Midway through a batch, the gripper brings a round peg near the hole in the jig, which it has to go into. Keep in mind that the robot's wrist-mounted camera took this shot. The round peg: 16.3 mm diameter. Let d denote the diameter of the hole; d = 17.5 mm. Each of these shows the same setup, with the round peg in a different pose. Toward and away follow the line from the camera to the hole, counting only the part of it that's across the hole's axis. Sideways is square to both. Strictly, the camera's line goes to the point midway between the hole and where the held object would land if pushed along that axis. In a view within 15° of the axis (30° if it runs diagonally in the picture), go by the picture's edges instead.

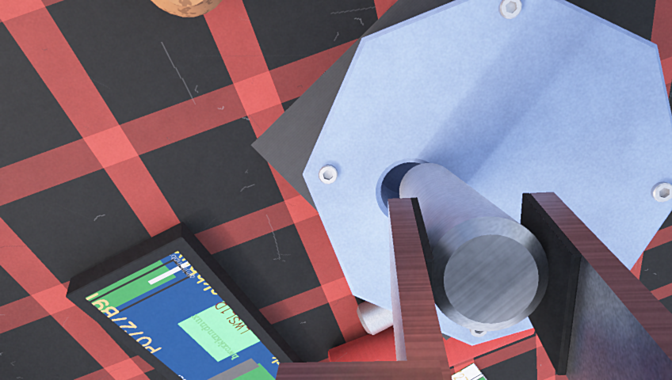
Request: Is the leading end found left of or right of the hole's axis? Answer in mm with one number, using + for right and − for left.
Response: +4.8
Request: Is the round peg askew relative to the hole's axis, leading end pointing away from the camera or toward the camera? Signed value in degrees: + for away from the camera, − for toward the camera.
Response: +8
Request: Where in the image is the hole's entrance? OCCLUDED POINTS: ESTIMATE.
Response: (410, 192)
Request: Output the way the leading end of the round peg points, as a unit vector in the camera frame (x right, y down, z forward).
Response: [0.07, -0.15, 0.99]

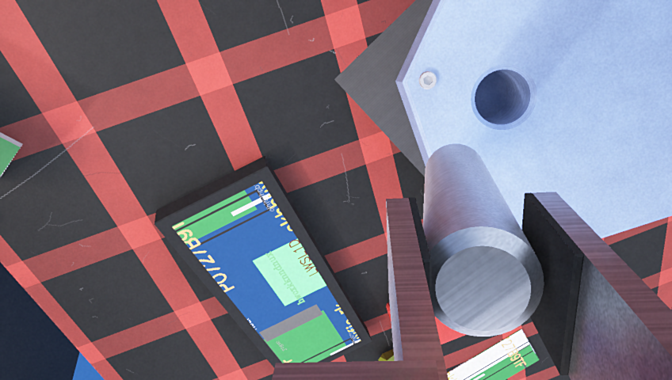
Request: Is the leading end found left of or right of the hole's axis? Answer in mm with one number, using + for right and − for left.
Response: -18.2
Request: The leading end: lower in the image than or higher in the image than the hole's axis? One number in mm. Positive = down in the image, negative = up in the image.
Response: +19.7
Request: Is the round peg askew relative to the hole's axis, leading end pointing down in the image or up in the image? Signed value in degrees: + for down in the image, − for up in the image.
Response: -1
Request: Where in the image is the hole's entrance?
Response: (503, 97)
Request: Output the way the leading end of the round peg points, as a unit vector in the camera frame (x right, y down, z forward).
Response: [0.18, -0.24, 0.95]

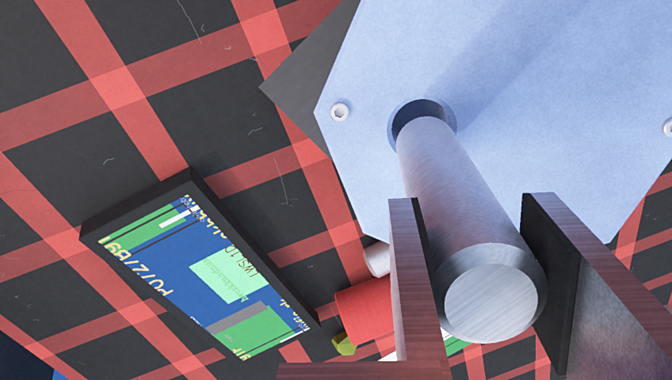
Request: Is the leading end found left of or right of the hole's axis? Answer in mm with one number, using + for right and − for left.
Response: -0.7
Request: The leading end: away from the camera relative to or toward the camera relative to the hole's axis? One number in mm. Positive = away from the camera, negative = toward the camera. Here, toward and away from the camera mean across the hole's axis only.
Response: +1.8
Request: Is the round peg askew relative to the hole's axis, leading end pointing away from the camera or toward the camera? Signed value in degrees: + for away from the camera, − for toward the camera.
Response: 0
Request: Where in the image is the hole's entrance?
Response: (421, 129)
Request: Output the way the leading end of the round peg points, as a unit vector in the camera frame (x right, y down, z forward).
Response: [0.05, -0.37, 0.93]

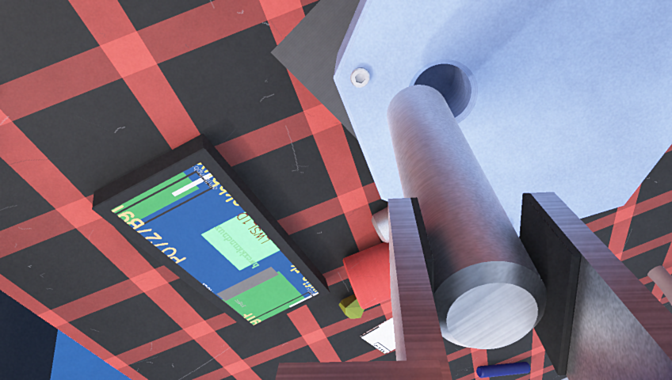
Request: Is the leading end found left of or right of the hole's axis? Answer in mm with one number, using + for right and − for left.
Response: -8.5
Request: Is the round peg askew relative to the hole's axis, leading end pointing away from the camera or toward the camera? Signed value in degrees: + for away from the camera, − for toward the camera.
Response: -5
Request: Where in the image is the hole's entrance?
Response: (442, 94)
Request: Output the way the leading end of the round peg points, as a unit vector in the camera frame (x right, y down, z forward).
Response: [0.01, -0.50, 0.87]
